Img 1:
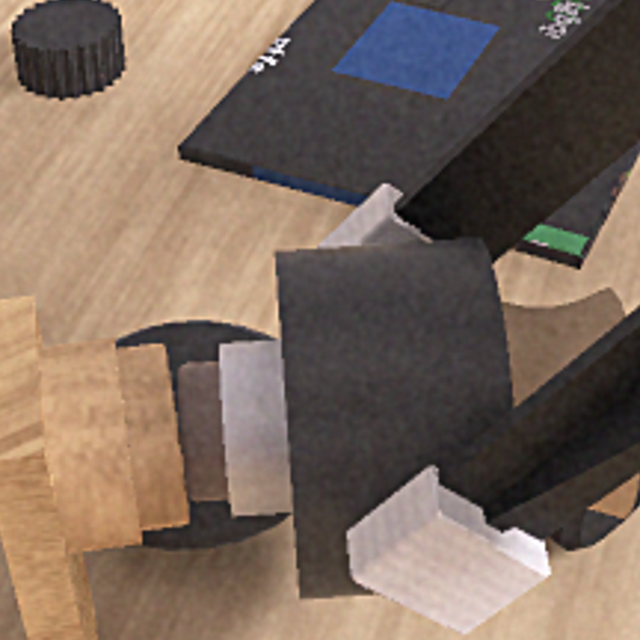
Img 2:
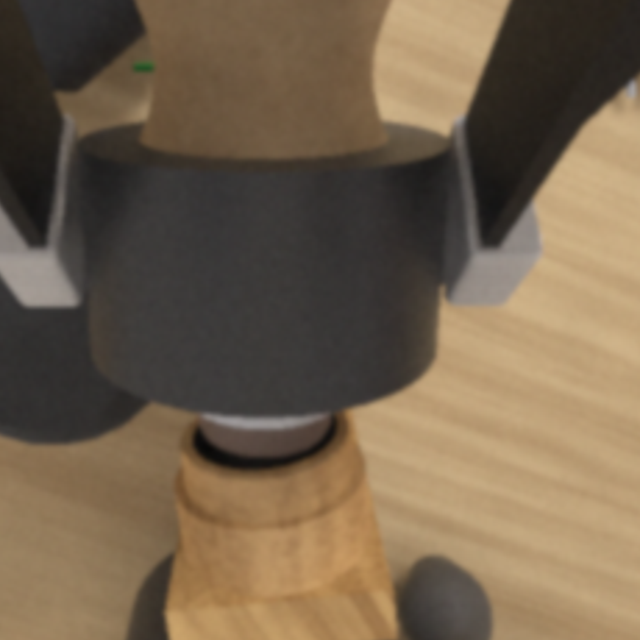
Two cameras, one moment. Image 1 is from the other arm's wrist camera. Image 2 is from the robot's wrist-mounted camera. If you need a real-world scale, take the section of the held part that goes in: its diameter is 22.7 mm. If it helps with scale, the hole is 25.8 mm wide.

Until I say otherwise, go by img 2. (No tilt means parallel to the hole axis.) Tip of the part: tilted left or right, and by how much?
Left by 6°

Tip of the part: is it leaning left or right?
Left.

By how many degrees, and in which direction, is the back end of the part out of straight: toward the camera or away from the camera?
2°, toward the camera
